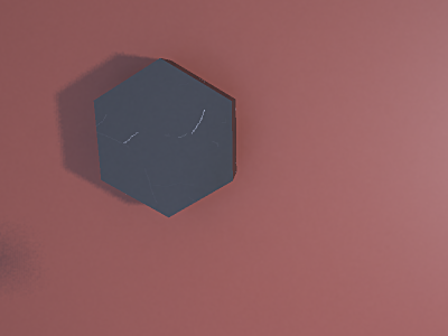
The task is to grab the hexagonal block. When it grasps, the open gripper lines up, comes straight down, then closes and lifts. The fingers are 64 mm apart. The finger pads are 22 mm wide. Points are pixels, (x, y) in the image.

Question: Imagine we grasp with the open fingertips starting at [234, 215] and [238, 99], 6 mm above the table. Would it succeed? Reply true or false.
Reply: false
